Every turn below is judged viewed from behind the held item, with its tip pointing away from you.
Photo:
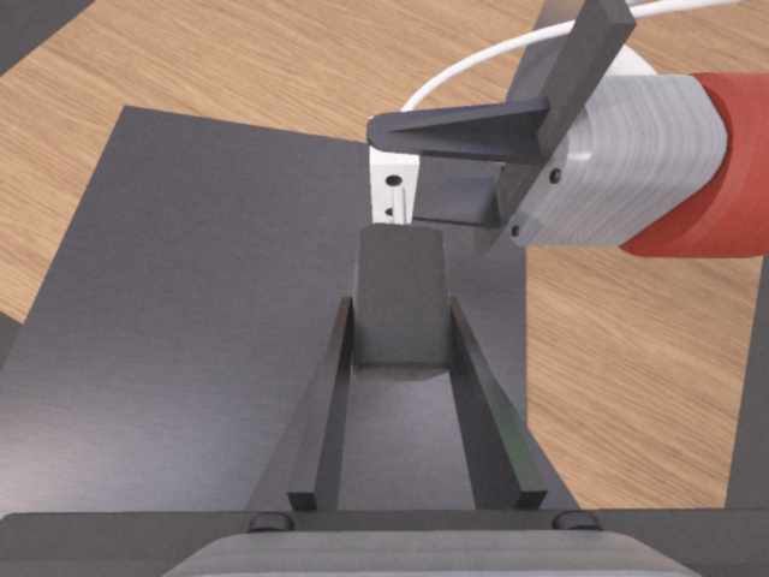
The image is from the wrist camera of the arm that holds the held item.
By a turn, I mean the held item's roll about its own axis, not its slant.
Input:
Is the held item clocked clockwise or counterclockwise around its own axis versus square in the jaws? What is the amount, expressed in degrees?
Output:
clockwise, 8°

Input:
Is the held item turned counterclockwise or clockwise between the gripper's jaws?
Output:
clockwise
